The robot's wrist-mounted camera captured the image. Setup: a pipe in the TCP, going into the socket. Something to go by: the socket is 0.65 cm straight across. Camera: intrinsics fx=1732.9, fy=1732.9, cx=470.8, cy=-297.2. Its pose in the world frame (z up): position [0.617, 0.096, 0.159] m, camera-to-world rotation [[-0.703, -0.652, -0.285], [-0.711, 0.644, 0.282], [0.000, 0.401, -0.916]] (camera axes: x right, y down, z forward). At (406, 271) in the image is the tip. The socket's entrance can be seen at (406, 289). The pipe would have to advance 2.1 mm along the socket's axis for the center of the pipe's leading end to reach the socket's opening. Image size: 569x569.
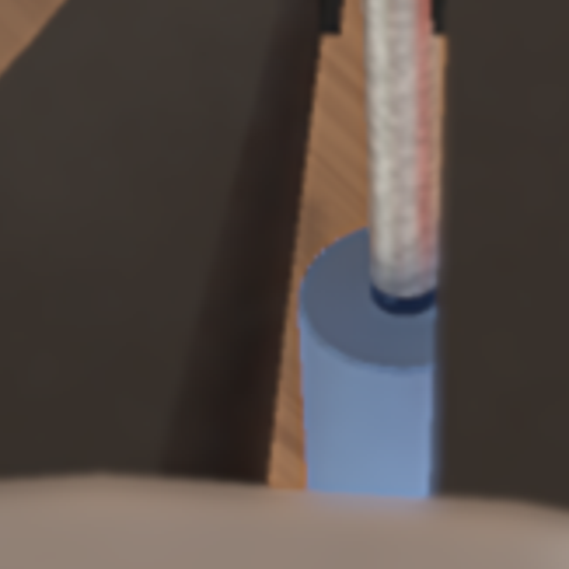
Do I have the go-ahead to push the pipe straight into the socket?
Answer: Yes. It's lined up and straight, so slide it straight in.

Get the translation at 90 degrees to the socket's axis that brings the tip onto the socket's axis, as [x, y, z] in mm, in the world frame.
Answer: [0.0, 0.0, 0.1]
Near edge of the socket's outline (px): (407, 316)
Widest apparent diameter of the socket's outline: 74 px
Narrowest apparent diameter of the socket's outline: 52 px
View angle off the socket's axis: 48°
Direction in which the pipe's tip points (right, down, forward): [0.00, 0.91, 0.40]
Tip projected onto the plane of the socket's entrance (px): (406, 289)
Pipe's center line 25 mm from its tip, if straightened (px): (401, 32)
